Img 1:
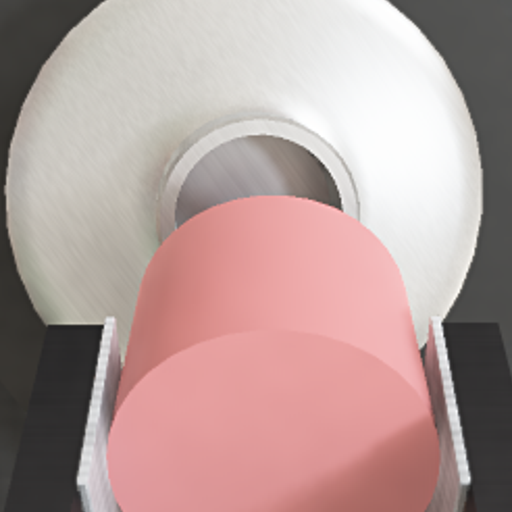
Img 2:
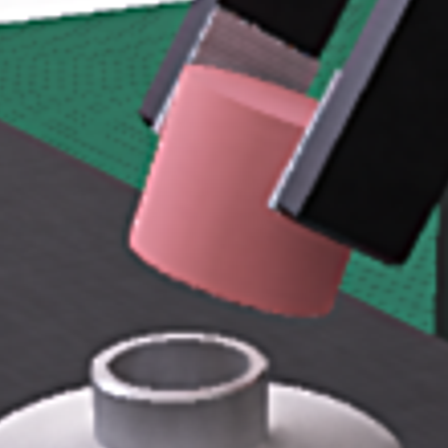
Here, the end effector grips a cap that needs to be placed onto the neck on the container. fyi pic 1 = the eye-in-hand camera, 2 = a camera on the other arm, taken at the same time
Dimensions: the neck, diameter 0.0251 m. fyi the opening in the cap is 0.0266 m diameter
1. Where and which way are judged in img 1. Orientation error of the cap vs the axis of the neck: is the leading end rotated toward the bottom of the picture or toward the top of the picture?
Up
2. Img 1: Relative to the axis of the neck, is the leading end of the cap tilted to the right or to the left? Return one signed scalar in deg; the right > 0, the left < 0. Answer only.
5
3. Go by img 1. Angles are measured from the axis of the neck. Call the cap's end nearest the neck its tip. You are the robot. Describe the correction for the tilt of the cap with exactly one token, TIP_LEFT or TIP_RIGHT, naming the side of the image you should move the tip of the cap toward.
TIP_LEFT
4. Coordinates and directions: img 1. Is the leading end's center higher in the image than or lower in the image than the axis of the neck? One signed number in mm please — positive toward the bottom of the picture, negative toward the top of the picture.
8.9
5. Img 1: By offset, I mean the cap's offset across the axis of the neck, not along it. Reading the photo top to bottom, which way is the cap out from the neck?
Toward the bottom
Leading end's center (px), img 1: [272, 314]
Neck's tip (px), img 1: [259, 219]
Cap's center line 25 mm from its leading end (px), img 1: [273, 467]
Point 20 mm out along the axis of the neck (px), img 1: [277, 249]
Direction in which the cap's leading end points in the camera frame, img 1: [0.01, -0.49, 0.87]
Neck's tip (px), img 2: [179, 364]
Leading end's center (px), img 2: [230, 275]
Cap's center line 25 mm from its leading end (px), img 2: [288, 104]
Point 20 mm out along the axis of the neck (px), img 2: [174, 227]
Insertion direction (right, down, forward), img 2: [0.00, 0.89, 0.46]
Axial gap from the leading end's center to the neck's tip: 11.4 mm
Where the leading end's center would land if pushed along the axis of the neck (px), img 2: [232, 351]
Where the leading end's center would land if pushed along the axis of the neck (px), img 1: [262, 291]
